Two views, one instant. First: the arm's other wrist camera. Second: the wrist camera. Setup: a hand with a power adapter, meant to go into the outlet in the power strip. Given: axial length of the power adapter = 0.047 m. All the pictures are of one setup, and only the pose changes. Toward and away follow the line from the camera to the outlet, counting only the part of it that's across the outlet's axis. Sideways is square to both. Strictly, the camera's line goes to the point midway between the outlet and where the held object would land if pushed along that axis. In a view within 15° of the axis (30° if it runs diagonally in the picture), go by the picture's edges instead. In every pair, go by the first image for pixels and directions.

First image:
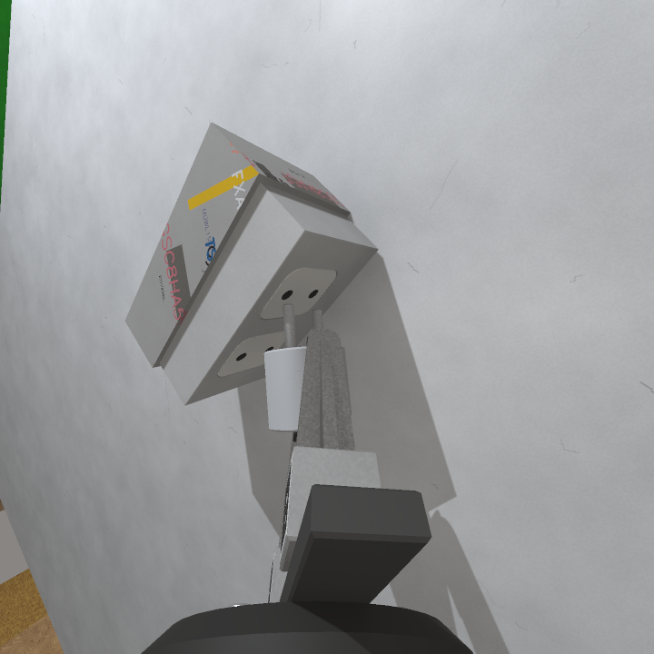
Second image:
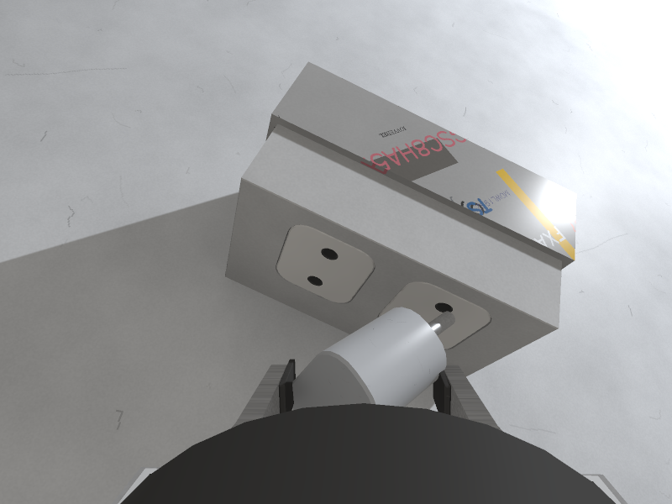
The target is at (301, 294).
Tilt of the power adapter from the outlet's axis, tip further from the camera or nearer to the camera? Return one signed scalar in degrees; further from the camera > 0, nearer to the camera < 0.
-8
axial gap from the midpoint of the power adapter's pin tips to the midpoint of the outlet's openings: 7.1 mm

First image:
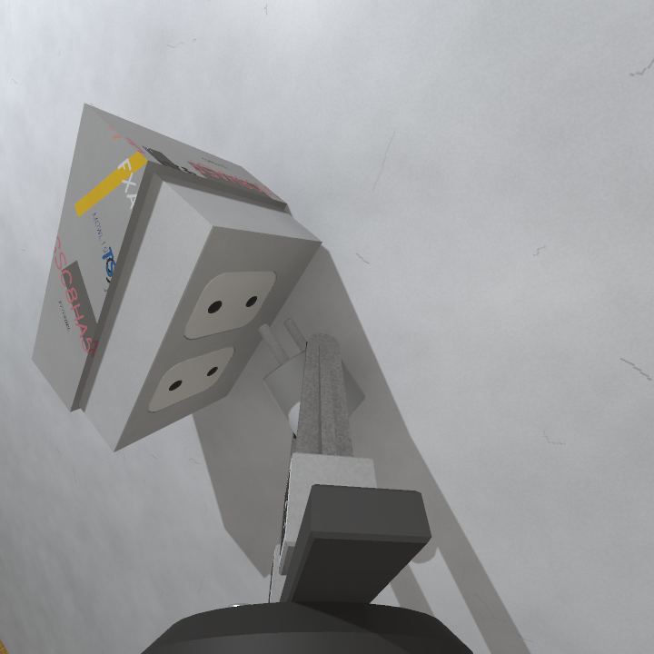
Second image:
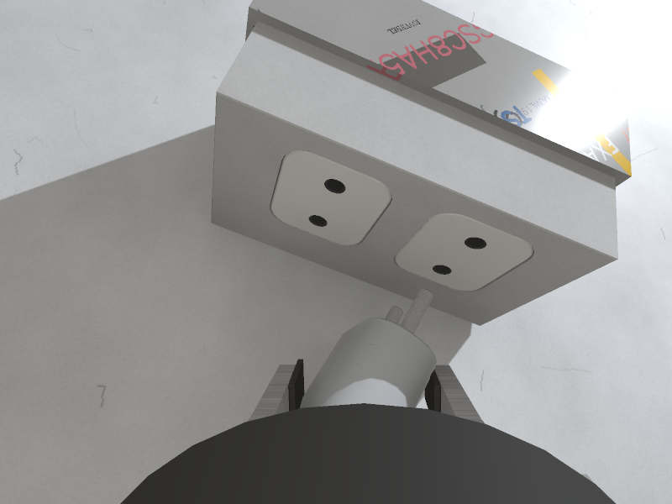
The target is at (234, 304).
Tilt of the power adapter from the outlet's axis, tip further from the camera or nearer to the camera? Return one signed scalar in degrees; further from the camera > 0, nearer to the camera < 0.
-8
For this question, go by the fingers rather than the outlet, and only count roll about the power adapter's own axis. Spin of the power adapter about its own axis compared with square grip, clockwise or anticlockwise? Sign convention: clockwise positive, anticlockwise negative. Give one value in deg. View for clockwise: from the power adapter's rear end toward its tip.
+26
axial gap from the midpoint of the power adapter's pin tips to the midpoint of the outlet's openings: 9.8 mm

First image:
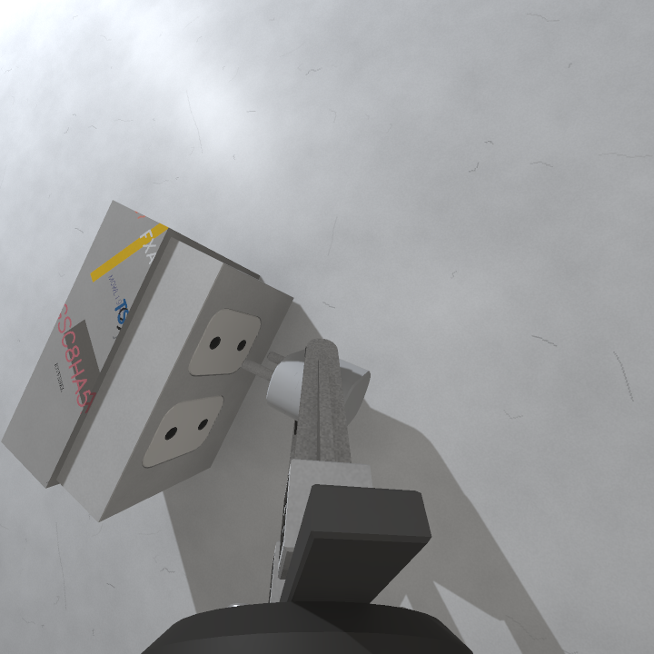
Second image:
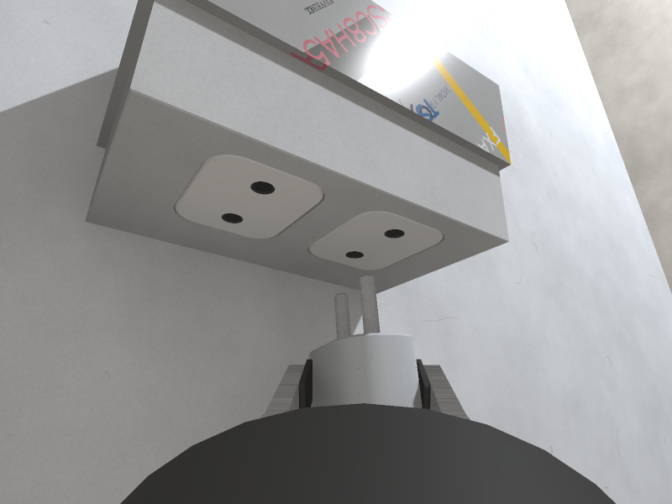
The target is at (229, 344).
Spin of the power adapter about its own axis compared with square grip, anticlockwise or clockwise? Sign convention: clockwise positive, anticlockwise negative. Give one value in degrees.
+25
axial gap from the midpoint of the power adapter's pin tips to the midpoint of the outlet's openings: 10.9 mm

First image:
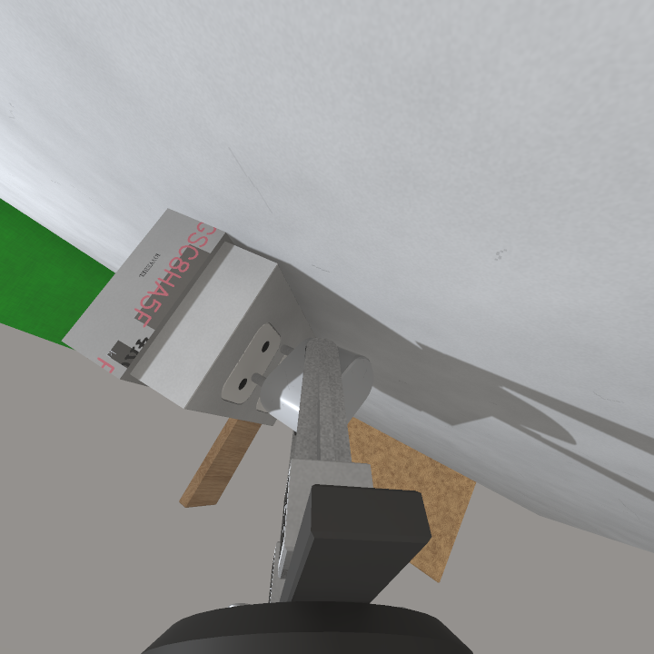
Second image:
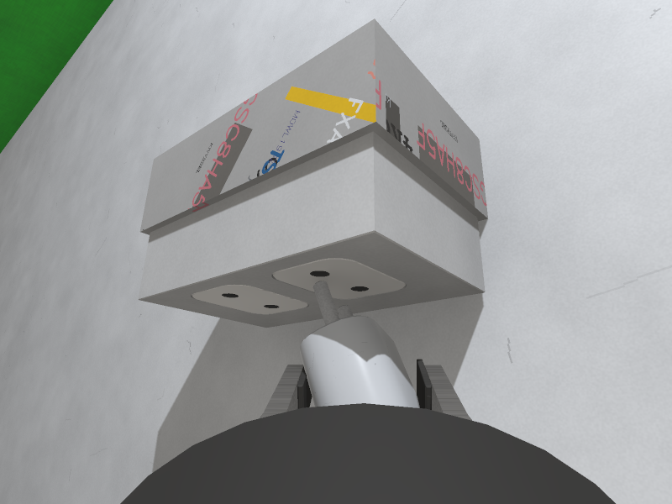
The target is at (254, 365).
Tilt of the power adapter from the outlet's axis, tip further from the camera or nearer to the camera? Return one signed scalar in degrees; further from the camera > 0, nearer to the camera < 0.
+25
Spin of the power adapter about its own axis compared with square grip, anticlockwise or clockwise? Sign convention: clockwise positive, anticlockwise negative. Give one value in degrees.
-20
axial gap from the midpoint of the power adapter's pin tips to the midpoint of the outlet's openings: 2.5 mm

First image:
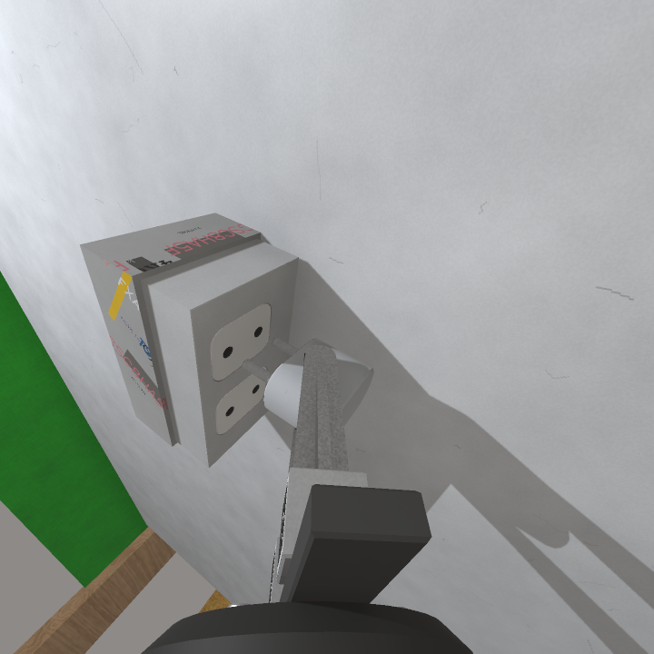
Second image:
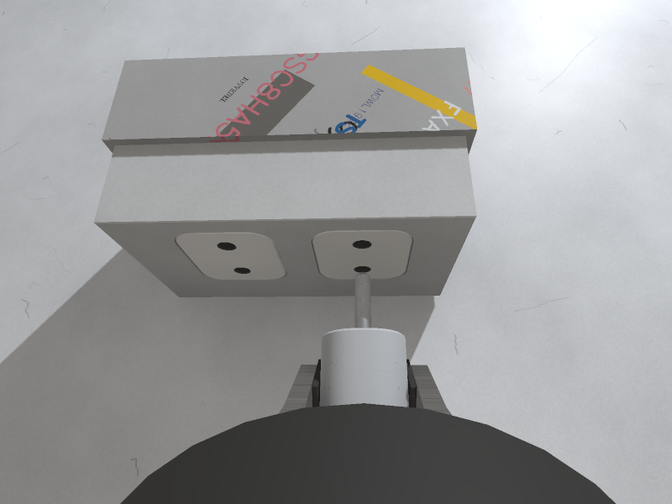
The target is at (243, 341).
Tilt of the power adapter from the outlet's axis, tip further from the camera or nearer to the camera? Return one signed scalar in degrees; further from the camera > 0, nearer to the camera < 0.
0
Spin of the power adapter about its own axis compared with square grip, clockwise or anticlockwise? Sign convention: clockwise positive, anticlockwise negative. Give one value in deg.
0
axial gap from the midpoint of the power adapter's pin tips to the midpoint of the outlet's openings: 9.7 mm
